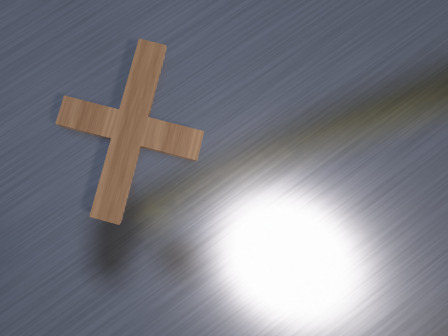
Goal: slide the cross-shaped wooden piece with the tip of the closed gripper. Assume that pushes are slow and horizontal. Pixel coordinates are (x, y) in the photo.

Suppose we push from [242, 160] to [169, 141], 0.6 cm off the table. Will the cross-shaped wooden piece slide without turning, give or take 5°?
Yes.
